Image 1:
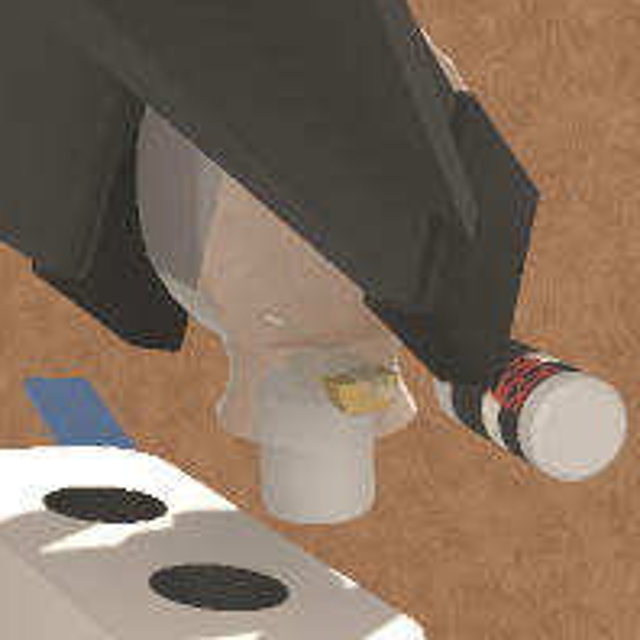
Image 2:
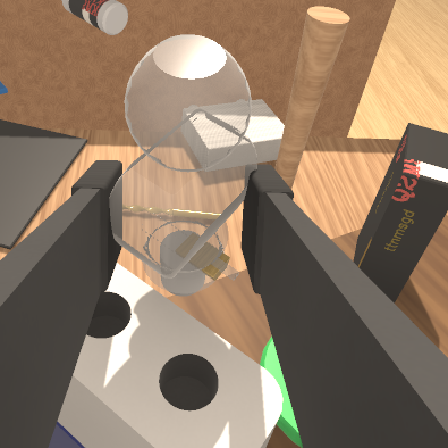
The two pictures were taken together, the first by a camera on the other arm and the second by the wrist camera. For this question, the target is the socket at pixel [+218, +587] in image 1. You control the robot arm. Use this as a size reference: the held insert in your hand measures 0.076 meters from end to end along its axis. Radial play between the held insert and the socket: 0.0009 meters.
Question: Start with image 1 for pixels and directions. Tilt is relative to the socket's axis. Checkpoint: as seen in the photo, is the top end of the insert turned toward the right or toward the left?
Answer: left
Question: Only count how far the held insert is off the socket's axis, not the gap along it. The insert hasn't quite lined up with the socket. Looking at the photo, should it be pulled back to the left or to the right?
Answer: It should be pulled back to the left.
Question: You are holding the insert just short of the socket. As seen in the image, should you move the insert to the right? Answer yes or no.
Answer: No
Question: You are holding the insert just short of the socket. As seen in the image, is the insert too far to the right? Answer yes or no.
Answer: Yes
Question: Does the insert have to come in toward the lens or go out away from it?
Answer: in
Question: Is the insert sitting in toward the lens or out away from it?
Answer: out
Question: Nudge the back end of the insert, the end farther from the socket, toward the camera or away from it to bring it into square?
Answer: Away from it
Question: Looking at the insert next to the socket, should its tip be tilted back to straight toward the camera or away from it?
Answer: Its tip should be tilted back toward the camera.
